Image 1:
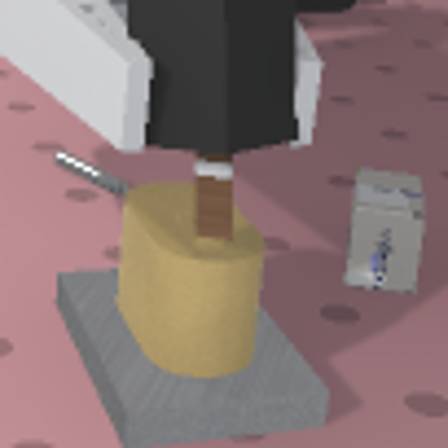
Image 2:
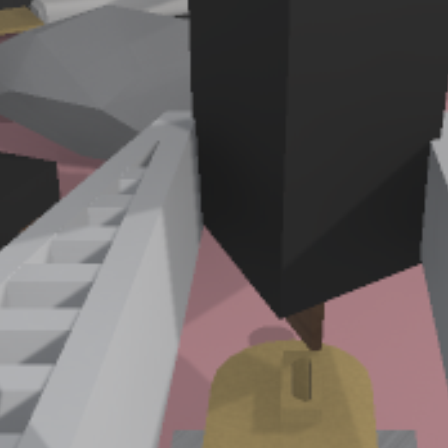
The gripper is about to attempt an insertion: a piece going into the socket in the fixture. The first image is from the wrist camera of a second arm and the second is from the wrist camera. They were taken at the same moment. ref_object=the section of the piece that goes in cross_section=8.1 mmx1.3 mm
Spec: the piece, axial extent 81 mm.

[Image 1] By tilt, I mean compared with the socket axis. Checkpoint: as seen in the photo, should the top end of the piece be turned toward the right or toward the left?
right
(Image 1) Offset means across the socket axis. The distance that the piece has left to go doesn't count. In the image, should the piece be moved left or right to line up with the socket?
Left
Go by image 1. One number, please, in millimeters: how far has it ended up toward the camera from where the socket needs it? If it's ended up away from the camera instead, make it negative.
+8.0 mm
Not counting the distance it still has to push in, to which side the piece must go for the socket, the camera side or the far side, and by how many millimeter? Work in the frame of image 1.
To the far side, 8.0 mm.
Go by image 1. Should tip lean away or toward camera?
away
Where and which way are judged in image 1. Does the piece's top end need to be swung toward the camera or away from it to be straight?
The top end needs to be swung toward the camera.
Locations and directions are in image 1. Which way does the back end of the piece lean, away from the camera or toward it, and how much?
Away from the camera, 10 degrees.
